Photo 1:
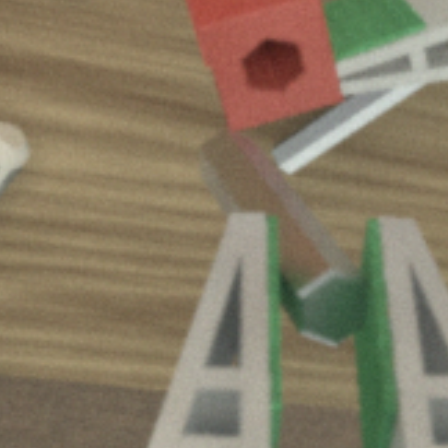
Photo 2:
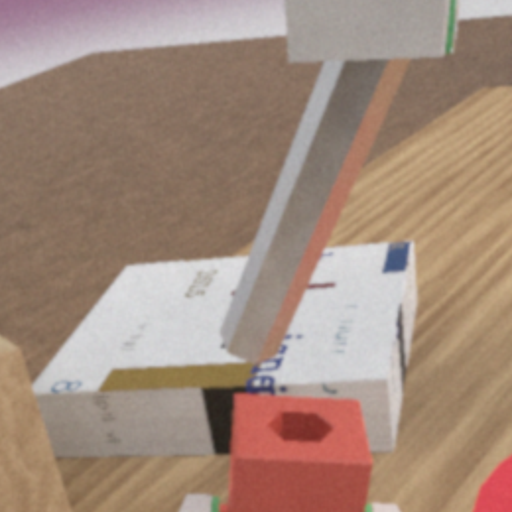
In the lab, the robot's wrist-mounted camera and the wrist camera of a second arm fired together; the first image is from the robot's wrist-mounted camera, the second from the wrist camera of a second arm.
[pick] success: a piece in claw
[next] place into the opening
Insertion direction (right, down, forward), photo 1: [-0.09, -0.60, 0.79]
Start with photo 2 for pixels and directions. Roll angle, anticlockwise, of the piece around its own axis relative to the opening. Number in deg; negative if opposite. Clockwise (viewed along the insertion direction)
-12.8
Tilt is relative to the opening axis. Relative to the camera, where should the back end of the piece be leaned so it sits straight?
Away from the camera
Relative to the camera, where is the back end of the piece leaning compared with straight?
Toward the camera
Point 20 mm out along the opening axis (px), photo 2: [314, 296]
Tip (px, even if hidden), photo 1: [226, 157]
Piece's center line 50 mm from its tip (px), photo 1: [323, 293]
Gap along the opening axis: 7 mm
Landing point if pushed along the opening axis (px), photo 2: [243, 388]
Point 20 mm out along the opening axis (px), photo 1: [297, 144]
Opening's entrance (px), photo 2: [300, 425]
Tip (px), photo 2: [246, 346]
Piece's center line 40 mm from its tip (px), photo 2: [355, 88]
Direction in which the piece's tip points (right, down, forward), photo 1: [-0.17, -0.33, 0.93]
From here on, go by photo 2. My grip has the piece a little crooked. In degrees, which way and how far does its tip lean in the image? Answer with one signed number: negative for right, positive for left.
15.9°
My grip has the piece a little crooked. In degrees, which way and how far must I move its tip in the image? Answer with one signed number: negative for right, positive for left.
-15.9°
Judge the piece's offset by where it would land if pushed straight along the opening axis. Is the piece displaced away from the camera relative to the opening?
Yes
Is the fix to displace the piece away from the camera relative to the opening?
No
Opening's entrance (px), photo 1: [273, 66]
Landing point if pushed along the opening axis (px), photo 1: [220, 129]
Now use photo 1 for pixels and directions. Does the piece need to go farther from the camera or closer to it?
Closer to the camera, by 8 mm.
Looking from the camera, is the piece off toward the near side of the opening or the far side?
Far side
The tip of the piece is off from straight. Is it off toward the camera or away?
away
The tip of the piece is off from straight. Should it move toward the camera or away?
toward
